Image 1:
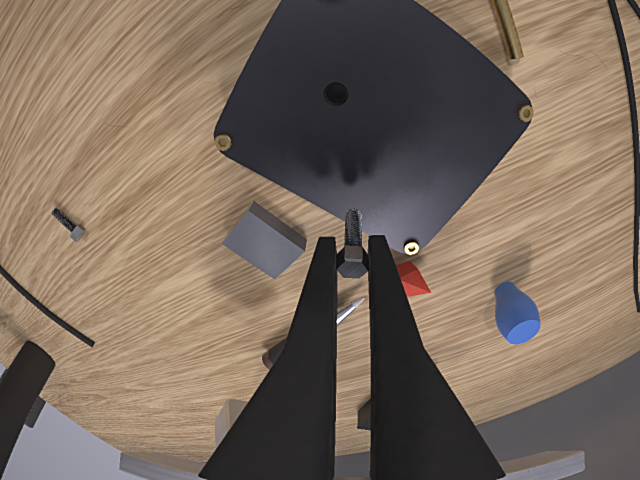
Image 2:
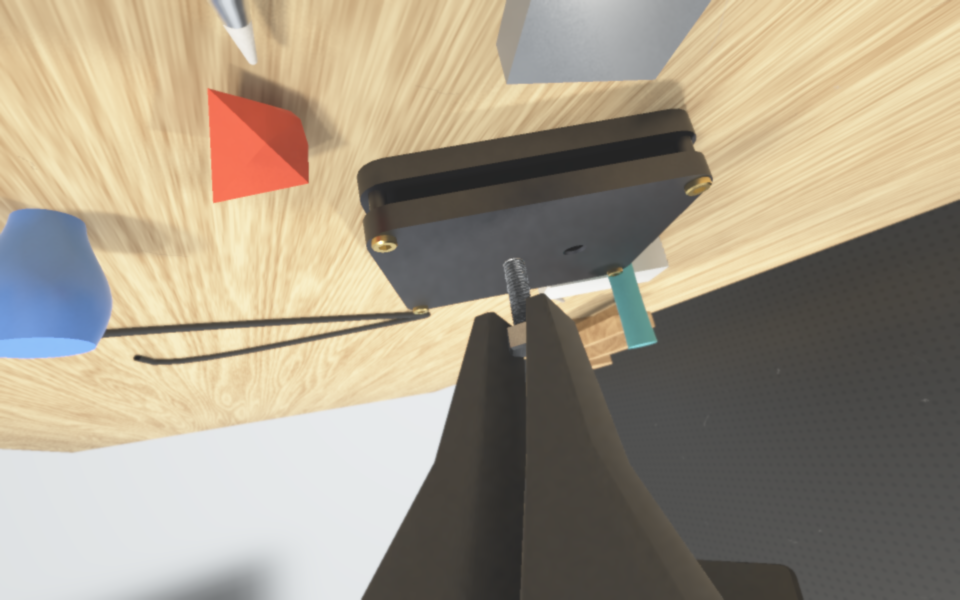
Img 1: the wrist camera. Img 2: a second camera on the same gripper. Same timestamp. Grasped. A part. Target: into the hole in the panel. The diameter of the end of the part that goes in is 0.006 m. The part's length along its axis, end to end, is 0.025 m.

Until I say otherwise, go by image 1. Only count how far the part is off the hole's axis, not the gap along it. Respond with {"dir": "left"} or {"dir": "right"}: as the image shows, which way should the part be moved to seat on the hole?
{"dir": "left"}
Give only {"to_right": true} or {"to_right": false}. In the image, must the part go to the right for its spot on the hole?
{"to_right": false}
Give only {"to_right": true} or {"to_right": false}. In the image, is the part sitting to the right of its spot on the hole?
{"to_right": true}
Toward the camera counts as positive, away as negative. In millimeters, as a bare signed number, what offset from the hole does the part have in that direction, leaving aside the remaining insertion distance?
-40.9
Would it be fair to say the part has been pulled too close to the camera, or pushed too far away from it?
pushed
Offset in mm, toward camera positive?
-40.9 mm
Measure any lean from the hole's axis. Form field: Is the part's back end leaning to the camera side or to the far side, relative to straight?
The back end leans 11° to the far side.
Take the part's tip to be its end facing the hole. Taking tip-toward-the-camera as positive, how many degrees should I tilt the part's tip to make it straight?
-11 degrees
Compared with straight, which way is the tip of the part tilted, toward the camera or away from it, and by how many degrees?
Toward the camera, 11°
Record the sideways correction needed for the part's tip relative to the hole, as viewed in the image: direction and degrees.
Left, 2°
